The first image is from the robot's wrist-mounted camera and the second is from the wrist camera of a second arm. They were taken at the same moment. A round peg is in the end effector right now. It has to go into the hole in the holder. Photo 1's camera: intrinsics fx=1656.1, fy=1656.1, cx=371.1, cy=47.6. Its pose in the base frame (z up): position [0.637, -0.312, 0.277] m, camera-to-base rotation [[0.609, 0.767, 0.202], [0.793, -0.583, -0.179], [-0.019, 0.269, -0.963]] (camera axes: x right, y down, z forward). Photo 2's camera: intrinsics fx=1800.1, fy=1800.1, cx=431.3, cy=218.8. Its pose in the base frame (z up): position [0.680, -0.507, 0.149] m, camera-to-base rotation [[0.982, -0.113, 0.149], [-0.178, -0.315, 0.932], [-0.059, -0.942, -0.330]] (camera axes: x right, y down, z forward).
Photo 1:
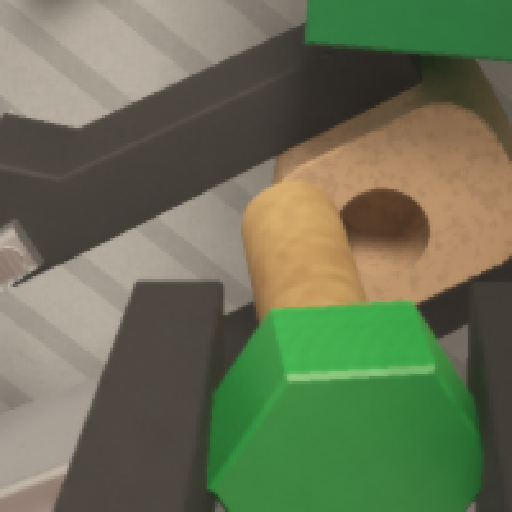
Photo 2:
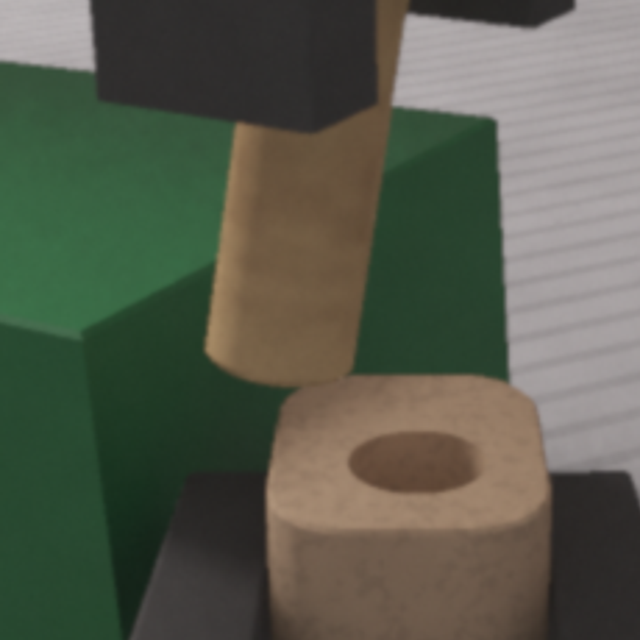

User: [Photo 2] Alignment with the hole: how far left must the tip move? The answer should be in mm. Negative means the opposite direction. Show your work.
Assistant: Tip at (278, 364), hole at (417, 461)
Gap along the axis ≈ 12.4 mm
Pushed straight in, it lands at (282, 497)
Its miss has a component of 136.0 px left
Scale that way ≈ 11.43 px/mm
Offset = 136.0 / 11.43 = 11.9 mm
=> -11.9
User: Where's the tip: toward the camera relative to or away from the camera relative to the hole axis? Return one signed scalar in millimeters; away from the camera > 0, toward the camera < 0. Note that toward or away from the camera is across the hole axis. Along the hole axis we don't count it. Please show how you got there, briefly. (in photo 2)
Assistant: Photo 2: tip at (278, 364), hole at (417, 461)
Photo 1: tip at (290, 223), hole at (382, 232)
Let g be the gap along the axis, d the offset away from photo 2's camera, and s the offset to the right in photo 2
s ≈ -11.9 mm
In photo 2 it looks 8.0 mm out along the axis: 0.89 g + 0.45 d + 0.02 s = 8.0
In photo 1 it looks -11.2 mm across the axis (right is positive): 0.88 d + 0.47 s = -11.2
Solving: g = 12.5 mm, d = -6.4 mm
=> -6.4
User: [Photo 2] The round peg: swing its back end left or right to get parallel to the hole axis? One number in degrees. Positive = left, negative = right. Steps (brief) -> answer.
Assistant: Tip at (278, 364)
10 mm back along its center line: (295, 249)
If it were straight, that would be at (275, 252)
The difference has a component of 19.2 px right
At about 12.23 px/mm, that's 19.2 / 12.23 = 1.6 mm
Its back end leans asin(1.6 / 10) = 9° that way, so its tip points left
=> 9
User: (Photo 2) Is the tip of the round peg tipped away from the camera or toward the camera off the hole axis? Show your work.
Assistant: Tip at (278, 364)
10 mm back along its center line: (295, 249)
If it were straight, that would be at (275, 252)
The difference has a component of 4.0 px away from the camera
At about 4.22 px/mm, that's 4.0 / 4.22 = 0.9 mm
Its back end leans asin(0.9 / 10) = 5° that way, so its tip points toward the camera
=> toward
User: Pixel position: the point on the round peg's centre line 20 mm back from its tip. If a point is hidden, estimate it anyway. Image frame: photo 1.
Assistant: (313, 311)
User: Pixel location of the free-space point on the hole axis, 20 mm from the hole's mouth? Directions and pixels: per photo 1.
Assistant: (385, 303)
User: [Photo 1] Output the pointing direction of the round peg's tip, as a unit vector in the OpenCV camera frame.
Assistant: [-0.17, -0.40, 0.90]
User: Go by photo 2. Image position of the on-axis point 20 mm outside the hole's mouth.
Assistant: (417, 251)
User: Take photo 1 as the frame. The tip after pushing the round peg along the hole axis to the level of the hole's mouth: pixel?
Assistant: (293, 182)
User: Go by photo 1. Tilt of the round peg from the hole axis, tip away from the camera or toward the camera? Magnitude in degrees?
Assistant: 5° toward
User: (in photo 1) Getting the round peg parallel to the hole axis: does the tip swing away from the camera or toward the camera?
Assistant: away
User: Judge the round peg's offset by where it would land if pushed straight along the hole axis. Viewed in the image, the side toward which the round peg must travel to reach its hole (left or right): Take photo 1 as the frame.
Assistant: Right
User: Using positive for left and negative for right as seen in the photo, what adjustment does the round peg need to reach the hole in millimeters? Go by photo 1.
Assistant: -11.6 mm
